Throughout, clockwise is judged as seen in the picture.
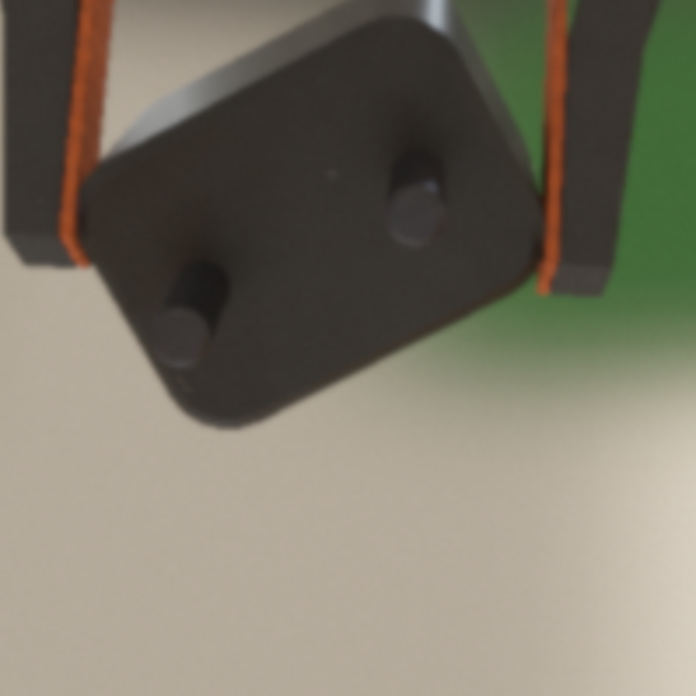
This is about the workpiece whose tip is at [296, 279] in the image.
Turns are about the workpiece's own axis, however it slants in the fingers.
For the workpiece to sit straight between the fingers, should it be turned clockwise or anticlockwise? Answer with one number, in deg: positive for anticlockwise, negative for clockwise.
-31
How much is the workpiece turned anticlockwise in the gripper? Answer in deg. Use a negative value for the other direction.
31
